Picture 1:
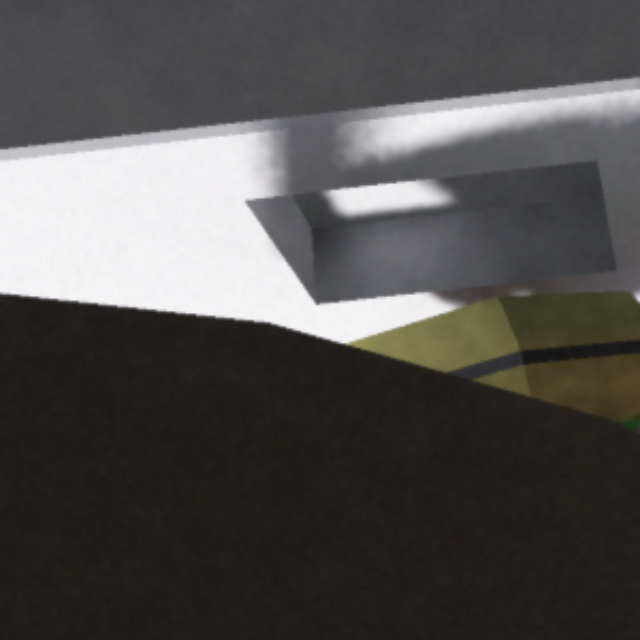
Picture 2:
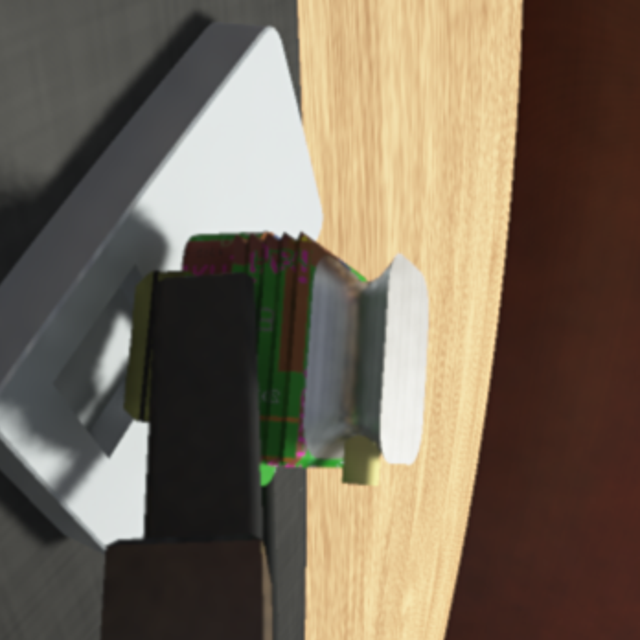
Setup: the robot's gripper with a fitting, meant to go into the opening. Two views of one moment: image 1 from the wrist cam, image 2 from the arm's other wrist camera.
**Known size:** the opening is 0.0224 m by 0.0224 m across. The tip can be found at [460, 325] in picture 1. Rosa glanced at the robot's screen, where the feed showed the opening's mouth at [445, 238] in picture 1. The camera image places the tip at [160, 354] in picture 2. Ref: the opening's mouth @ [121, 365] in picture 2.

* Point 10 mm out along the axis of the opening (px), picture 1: [456, 378]
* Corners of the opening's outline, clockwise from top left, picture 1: [243, 200], [597, 160], [617, 271], [316, 304]
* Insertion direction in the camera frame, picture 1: [-0.11, -0.95, 0.30]
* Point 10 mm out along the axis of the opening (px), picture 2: [175, 384]
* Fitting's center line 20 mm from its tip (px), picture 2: [283, 359]
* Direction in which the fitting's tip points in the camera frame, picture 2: [-0.88, 0.00, 0.48]
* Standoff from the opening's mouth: 5 mm
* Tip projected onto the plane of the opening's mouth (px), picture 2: [133, 345]
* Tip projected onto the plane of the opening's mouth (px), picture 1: [455, 255]
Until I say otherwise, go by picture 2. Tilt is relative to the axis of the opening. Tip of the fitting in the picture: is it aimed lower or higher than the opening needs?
lower
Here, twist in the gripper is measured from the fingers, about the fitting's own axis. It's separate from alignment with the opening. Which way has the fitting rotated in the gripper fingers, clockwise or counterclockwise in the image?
Counterclockwise
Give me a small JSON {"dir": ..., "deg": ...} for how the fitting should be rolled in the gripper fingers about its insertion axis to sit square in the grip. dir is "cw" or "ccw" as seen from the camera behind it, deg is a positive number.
{"dir": "cw", "deg": 27}
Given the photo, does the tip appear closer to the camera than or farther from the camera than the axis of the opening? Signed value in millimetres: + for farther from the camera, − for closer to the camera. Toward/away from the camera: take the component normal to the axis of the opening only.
1
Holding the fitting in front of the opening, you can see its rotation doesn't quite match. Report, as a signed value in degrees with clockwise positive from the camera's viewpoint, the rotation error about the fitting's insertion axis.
-28 degrees
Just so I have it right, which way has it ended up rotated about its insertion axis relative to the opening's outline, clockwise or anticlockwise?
Anticlockwise
